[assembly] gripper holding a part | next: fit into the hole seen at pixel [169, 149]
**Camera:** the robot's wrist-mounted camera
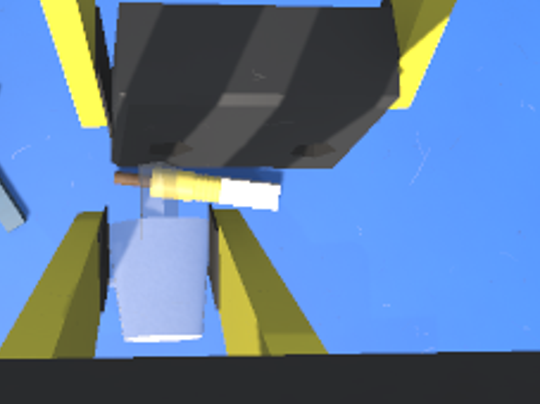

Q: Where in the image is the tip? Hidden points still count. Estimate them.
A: [156, 168]
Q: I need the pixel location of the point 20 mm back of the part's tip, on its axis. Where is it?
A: [160, 274]
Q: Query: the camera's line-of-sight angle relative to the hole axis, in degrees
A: 72°
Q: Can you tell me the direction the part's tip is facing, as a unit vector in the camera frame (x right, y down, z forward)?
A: [-0.03, -0.94, 0.34]
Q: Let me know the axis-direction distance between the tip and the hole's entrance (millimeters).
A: 0.5 mm
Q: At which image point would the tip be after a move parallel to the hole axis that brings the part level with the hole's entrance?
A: [156, 166]
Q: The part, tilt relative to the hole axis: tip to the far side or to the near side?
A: far side
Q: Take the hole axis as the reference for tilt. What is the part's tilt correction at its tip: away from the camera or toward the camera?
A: The tip needs 5° toward the camera.
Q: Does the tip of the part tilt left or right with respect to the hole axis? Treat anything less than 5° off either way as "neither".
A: neither
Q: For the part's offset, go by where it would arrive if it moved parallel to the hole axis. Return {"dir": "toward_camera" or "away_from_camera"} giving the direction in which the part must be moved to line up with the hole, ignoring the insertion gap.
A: {"dir": "toward_camera"}
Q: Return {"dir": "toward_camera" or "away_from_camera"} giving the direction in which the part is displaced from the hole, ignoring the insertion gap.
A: {"dir": "away_from_camera"}
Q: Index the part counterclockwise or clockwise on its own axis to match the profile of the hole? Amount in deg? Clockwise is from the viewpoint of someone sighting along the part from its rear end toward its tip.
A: Hard to tell from this view: somewhere between 19° clockwise and 10° counterclockwise. I'd look again from closer, or from another side.
